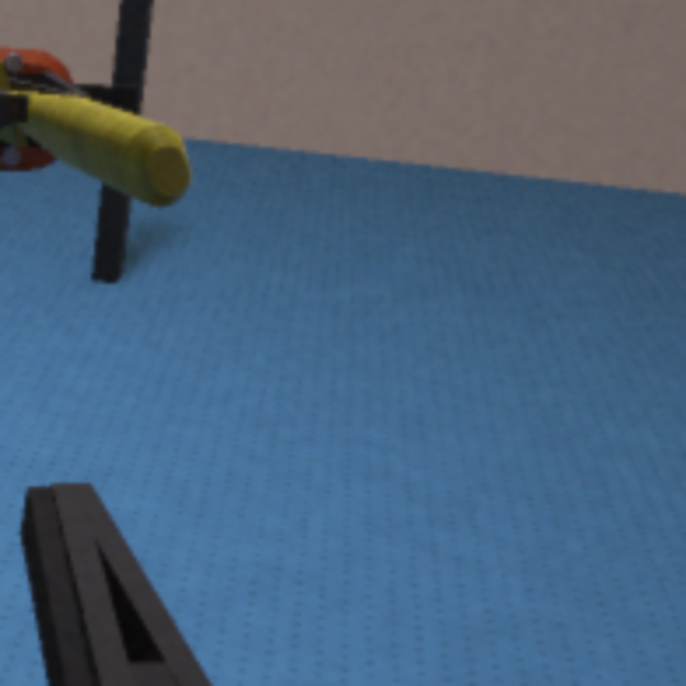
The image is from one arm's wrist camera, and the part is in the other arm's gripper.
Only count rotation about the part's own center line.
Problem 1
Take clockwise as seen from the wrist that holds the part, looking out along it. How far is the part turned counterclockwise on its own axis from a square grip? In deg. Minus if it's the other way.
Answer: -20.8

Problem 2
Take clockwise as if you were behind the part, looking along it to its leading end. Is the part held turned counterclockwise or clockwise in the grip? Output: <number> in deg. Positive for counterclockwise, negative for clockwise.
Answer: -20.8
